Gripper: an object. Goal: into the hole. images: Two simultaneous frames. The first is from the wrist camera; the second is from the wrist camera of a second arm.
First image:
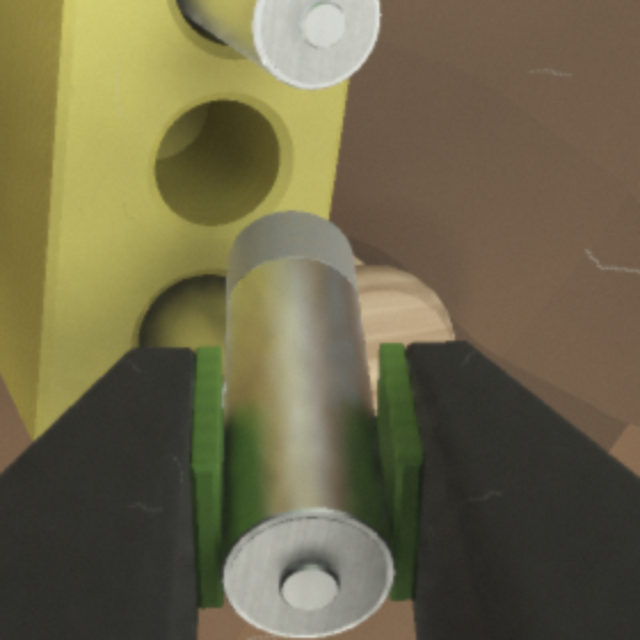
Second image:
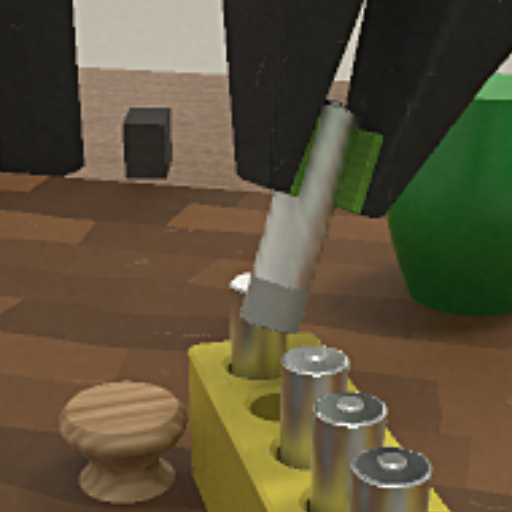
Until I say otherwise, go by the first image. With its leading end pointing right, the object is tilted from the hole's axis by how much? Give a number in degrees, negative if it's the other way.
21
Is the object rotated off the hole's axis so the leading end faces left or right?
Right
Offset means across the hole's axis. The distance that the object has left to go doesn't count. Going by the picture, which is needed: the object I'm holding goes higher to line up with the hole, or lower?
higher
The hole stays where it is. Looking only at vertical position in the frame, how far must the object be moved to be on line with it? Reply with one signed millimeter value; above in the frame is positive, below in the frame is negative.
+5.9 mm
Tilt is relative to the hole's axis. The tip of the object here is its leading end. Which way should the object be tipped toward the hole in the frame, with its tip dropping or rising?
dropping
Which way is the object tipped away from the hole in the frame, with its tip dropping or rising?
rising
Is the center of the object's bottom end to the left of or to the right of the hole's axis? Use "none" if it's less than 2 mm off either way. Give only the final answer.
none
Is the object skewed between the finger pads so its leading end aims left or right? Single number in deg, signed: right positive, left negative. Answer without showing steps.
0
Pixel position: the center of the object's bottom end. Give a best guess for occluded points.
x=290, y=264
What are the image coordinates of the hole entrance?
x=222, y=167
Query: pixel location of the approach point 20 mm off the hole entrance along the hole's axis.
x=284, y=224
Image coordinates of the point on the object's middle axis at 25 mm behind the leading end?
x=298, y=396
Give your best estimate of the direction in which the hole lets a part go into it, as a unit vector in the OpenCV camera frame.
[-0.44, -0.38, 0.82]
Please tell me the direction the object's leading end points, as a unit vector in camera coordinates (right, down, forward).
[-0.09, -0.52, 0.85]
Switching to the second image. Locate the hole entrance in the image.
x=283, y=403
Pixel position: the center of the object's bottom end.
x=268, y=325
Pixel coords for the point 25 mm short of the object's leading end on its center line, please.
x=299, y=219
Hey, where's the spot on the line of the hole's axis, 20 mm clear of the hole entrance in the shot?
x=284, y=326
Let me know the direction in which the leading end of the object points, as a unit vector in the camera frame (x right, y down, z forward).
[-0.27, 0.91, 0.30]
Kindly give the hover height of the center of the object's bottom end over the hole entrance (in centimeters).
1.80
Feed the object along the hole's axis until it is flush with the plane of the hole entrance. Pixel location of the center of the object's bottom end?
x=267, y=394
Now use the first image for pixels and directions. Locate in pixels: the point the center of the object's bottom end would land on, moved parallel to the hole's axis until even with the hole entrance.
x=235, y=210
